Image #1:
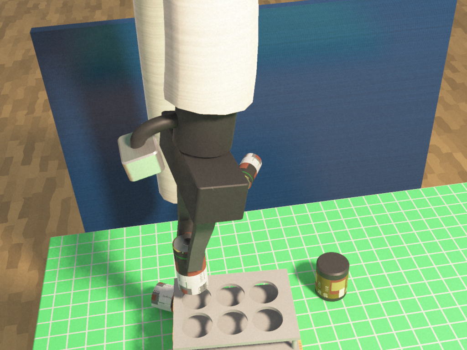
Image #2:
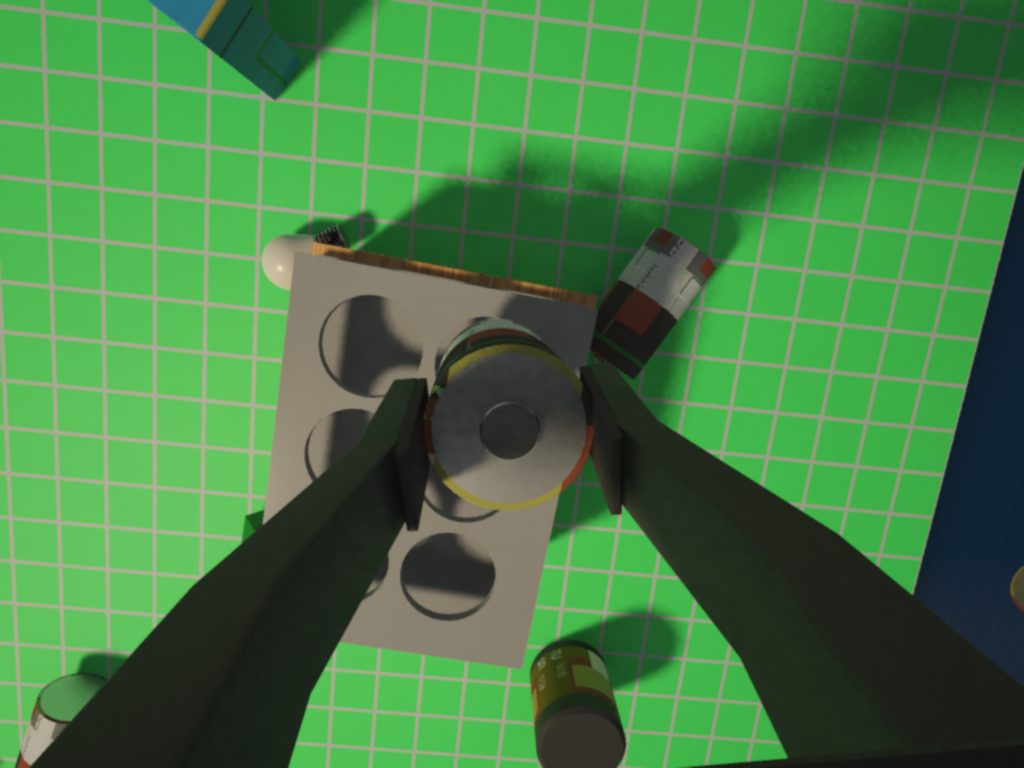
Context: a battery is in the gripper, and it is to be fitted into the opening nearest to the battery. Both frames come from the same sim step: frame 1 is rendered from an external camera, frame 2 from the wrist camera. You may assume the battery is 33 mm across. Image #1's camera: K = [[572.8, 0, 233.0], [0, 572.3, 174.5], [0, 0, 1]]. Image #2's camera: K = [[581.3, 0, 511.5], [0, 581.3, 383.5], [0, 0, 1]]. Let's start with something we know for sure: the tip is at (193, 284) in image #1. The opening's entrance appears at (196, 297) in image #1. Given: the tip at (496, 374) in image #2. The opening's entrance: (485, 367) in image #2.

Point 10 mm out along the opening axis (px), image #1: (195, 291)
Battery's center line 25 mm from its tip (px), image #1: (191, 267)
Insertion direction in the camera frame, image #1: [0.05, 0.80, 0.60]
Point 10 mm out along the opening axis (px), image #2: (485, 372)
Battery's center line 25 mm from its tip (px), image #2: (500, 392)
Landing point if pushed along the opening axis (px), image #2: (496, 365)
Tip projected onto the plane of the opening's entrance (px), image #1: (194, 295)

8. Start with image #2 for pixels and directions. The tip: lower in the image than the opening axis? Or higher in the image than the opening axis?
Higher

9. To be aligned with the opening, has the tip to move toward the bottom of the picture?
Yes

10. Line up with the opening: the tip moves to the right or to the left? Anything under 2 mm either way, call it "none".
Left

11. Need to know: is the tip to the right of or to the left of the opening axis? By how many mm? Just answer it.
Right, 3.5 mm

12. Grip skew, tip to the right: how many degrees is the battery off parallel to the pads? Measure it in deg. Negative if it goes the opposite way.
-2

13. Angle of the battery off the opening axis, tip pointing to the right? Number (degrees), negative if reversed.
-2

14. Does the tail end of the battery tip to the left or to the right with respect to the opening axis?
Right

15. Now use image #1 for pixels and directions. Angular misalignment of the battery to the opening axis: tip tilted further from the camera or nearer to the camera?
Nearer
